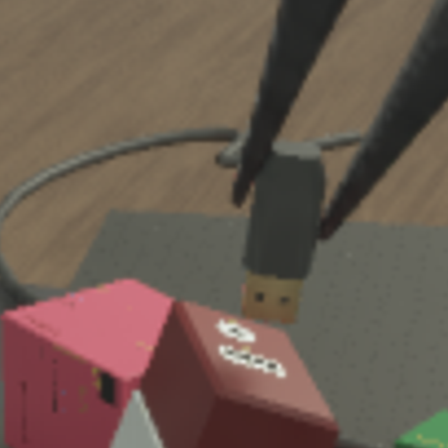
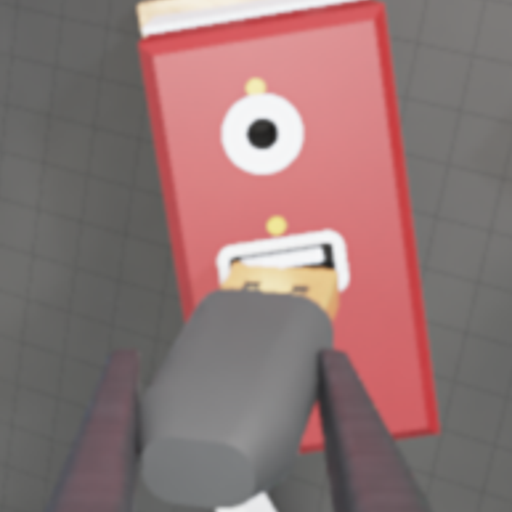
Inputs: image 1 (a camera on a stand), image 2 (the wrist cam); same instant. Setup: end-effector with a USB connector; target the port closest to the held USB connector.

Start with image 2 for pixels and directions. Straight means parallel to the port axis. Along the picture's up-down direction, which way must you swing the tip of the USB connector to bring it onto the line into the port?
Downward
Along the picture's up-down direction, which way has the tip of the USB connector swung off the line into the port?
Upward
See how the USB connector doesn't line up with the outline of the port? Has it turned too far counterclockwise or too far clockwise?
clockwise
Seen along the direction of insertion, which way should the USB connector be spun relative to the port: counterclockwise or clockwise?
It should be spun counterclockwise.
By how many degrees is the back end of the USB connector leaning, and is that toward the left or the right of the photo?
13°, toward the left.
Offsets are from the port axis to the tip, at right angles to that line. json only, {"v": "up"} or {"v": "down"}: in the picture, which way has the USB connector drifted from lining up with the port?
{"v": "up"}
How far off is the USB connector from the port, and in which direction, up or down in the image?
0.7 mm up
